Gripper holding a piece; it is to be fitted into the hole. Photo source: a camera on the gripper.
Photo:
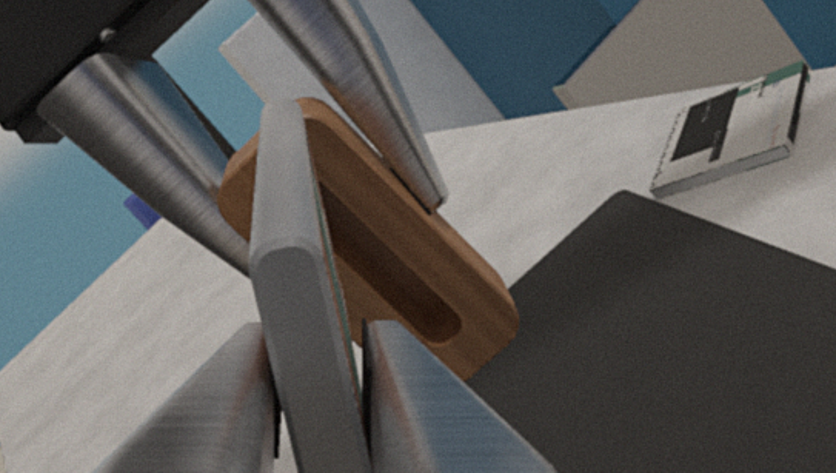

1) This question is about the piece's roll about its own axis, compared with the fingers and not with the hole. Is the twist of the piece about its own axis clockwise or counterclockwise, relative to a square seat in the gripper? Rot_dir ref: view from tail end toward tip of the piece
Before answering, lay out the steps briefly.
Across its tip, its midline runs from [288, 217] to [319, 210]
Square in the fingers, that would run from [288, 214] to [320, 213]
So it's rolled about 12° counterclockwise
Final answer: counterclockwise

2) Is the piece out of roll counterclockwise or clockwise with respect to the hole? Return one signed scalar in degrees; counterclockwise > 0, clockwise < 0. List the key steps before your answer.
Across its tip, its midline runs from [288, 217] to [319, 210]
Matched to the hole, that would run from [292, 225] to [315, 203]
So it's rolled about 32° clockwise
Final answer: -32

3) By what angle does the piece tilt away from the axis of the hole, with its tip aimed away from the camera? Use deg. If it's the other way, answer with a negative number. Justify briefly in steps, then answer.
If it were straight, the piece would be seen about 20° from end-on
It's seen about 17° from end-on
Its tail end leans 20 - 17 = 3° closer to the camera, so its tip points farther from the camera
Final answer: 3

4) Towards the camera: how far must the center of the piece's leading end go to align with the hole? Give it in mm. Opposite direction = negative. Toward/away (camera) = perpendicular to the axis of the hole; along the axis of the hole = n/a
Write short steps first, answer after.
Tip at [304, 214], hole at [375, 264]
Gap along the axis ≈ 11.9 mm
Pushed straight in, it lands at [305, 197]
Its miss has a component of 71.3 px closer to the camera
Scale that way ≈ 3.82 px/mm
Offset = 71.3 / 3.82 = 18.7 mm
Final answer: -18.7

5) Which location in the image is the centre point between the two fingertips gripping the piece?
[321, 359]

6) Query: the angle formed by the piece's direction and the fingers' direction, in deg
4

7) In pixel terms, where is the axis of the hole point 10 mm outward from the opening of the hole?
[377, 280]

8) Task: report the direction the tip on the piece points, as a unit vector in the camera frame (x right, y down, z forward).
[-0.05, -0.19, 0.98]

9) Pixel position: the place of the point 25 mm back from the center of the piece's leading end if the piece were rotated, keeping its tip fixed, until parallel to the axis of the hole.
[302, 255]

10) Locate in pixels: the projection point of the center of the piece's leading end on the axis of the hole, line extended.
[378, 284]
